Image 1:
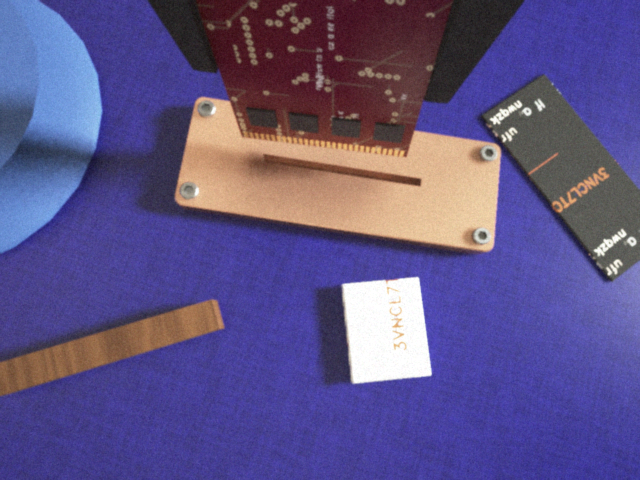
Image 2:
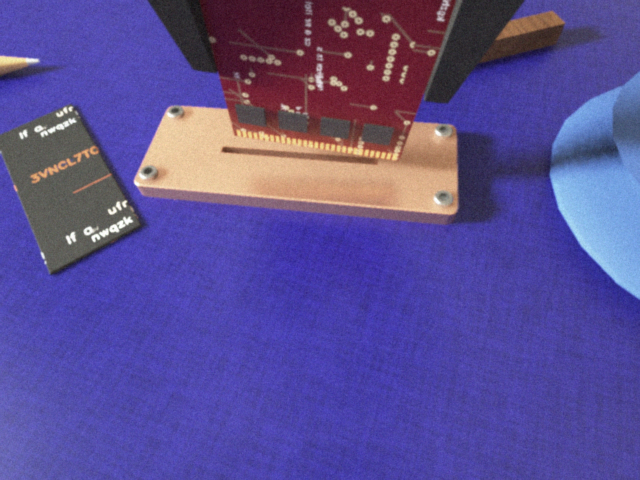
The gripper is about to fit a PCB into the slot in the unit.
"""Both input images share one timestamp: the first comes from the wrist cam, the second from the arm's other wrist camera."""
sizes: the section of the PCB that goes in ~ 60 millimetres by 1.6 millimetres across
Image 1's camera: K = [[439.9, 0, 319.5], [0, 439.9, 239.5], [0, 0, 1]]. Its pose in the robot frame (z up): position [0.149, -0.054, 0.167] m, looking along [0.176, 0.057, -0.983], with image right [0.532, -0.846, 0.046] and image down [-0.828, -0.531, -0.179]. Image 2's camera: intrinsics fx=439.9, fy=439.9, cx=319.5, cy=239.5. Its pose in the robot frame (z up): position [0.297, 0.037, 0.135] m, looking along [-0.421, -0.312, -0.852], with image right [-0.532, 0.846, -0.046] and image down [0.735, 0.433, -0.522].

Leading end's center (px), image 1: (323, 145)
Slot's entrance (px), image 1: (342, 170)
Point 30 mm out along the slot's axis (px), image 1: (351, 138)
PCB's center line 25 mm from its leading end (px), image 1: (321, 100)
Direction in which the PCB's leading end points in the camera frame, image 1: [0.03, 0.35, 0.94]
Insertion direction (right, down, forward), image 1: [-0.05, 0.18, 0.98]
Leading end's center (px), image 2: (316, 146)
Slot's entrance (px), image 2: (298, 155)
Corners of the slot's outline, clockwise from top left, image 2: (222, 146), (378, 158), (377, 165), (220, 152)
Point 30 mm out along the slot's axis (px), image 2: (290, 93)
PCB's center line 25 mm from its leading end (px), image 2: (318, 101)
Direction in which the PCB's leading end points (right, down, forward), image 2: [-0.03, 0.36, 0.93]
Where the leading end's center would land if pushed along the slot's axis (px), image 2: (318, 165)
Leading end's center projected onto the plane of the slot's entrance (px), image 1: (321, 156)
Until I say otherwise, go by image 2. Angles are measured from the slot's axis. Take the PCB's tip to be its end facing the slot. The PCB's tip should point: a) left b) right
b
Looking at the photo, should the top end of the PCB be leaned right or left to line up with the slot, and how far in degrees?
Left, 3.3°
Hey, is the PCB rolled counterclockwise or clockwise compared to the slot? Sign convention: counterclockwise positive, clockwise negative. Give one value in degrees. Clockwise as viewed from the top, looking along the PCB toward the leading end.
-0.8
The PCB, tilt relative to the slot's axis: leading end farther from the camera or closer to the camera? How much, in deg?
10.5° farther
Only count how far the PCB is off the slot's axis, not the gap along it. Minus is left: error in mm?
7.2 mm
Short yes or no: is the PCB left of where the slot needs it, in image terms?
No
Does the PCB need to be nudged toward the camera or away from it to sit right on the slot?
Away from it
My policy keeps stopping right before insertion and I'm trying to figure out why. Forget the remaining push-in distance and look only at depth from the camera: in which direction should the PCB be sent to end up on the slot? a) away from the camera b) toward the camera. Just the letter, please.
a
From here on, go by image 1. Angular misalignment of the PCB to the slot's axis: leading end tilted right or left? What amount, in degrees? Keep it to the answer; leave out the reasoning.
6.2° right
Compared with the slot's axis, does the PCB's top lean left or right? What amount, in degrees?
6.2° left
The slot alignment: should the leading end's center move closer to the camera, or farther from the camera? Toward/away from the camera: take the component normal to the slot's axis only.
Closer
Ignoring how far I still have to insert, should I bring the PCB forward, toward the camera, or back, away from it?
I should bring it forward.
